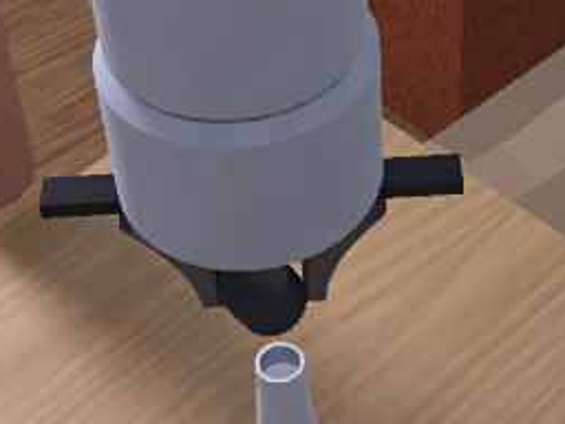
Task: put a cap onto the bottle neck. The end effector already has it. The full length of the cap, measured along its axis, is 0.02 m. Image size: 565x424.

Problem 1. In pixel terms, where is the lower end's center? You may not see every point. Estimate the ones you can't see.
(273, 301)

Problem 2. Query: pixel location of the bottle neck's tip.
(279, 362)

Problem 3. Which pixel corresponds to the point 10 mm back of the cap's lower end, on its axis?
(262, 290)

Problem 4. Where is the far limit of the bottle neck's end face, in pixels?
(277, 341)

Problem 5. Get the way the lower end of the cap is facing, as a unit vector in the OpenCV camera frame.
[0.32, 0.49, 0.81]

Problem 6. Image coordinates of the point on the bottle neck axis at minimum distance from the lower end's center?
(273, 299)

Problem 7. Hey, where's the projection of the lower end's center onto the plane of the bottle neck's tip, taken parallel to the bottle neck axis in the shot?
(279, 364)

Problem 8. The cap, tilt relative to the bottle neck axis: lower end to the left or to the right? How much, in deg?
18 degrees right

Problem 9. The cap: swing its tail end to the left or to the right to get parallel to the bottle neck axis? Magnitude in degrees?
18 degrees right

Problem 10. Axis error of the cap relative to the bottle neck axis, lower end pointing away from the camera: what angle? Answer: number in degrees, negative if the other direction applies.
+15

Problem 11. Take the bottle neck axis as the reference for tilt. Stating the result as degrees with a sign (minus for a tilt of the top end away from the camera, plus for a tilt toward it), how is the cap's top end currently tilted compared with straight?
+15°
